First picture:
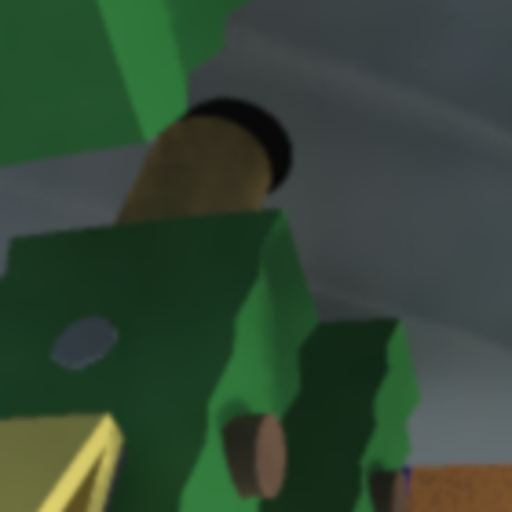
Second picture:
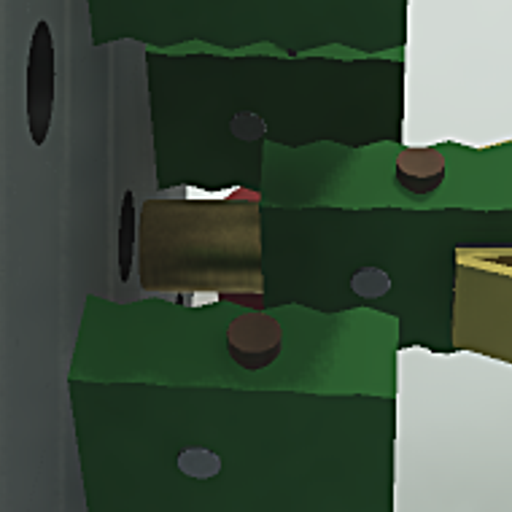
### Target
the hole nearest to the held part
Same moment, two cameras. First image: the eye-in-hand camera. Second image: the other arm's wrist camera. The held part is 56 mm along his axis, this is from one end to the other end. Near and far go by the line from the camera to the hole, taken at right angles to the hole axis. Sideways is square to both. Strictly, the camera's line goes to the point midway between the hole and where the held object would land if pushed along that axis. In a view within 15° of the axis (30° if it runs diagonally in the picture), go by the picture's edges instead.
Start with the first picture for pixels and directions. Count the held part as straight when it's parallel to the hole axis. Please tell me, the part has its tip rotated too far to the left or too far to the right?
Too far to the left.

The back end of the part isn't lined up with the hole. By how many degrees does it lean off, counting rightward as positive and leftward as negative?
+1.5°

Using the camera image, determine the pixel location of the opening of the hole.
[232, 150]

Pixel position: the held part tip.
[211, 165]

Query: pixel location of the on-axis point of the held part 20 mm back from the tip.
[153, 298]

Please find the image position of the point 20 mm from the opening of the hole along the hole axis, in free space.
[173, 274]

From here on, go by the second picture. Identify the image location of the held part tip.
[144, 245]

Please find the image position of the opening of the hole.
[126, 235]

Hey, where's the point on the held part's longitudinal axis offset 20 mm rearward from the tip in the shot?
[284, 246]

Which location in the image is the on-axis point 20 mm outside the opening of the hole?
[267, 241]

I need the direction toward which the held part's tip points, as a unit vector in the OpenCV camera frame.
[-1.00, 0.00, 0.08]

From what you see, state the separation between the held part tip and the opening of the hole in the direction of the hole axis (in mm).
2.4

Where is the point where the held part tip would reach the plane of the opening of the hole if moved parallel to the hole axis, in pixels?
[127, 244]

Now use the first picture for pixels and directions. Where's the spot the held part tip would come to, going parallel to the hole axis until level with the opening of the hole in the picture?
[217, 152]

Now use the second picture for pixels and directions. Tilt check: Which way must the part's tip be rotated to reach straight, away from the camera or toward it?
The tip must be rotated 1.6° away from the camera.

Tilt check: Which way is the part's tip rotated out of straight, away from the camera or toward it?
The tip is rotated 1.6° toward the camera.
